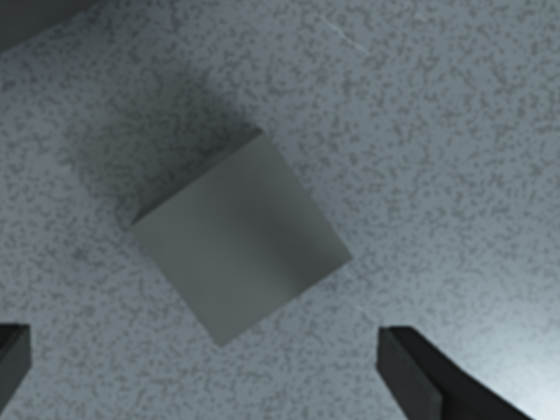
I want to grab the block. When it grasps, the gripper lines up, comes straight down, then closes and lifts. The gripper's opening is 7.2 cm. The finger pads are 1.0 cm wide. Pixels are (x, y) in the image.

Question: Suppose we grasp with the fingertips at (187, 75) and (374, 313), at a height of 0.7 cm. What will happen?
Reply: It's held firmly, and lifts cleanly.
